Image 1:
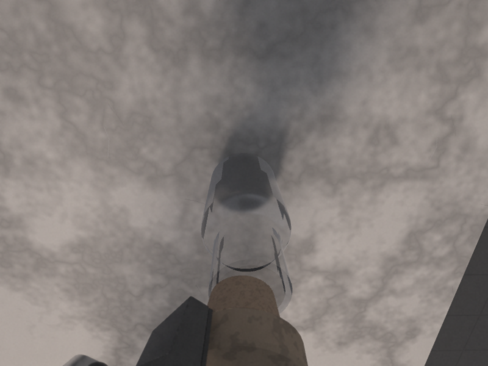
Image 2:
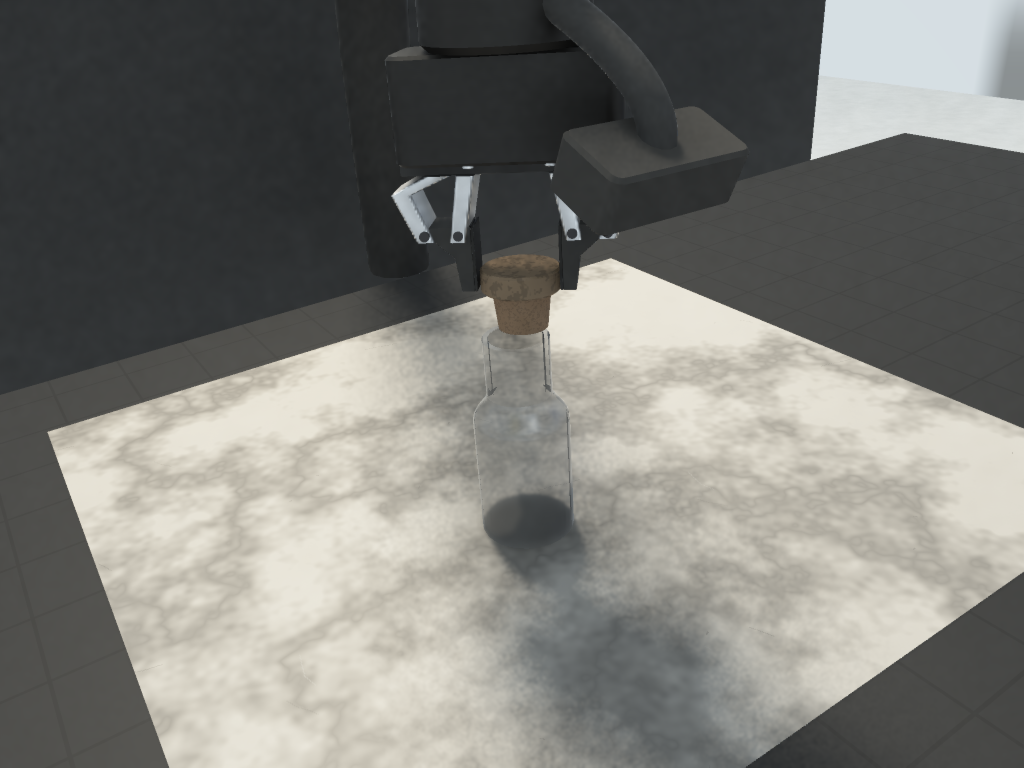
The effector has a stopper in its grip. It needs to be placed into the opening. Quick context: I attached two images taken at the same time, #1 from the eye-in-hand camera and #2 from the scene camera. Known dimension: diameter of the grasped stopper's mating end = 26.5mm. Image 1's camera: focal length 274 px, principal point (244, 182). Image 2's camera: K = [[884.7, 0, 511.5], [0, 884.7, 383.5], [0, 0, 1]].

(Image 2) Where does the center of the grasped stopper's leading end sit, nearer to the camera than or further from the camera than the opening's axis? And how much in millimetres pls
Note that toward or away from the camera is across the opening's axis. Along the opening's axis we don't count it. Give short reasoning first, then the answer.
Image 2: leading end at (523, 325), opening at (515, 336)
Image 1: leading end at (242, 300), opening at (250, 293)
Let g be the gap along the axis, d the offset away from image 2's camera, and s the offset to the right in image 2
s ≈ 4.0 mm
In image 2 it looks 4.8 mm out along the axis: 0.9 g + 0.43 d = 4.8
In image 1 it looks -3.1 mm across the axis (right is positive): -0.61 d - 0.8 s = -3.1
Solving: g = 5.4 mm, d = -0.2 mm
Final answer: 0.2 mm nearer
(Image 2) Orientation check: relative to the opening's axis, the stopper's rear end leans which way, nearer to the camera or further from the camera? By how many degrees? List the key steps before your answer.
If it were straight, the stopper would be seen about 65° from end-on
It's seen about 69° from end-on
Its rear end leans 69 - 65 = 4° further from the camera, so its leading end points nearer to the camera
Final answer: 4° further
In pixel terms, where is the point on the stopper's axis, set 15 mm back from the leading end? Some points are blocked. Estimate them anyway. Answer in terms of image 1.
(241, 339)
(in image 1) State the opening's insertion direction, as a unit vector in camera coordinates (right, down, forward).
[-0.03, -0.39, 0.92]
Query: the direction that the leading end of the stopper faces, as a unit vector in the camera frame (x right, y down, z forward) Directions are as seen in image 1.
[0.01, -0.42, 0.91]
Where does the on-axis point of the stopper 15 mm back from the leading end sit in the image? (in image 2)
(521, 295)
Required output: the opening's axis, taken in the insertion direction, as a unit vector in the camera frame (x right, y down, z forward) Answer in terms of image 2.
[0.06, 0.88, 0.47]
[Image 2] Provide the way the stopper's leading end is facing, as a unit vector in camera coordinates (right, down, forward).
[0.06, 0.90, 0.42]
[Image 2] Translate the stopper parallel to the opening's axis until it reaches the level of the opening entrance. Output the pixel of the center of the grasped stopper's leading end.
(524, 336)
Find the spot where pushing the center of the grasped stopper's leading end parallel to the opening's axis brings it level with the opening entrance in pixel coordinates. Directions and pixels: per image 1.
(242, 288)
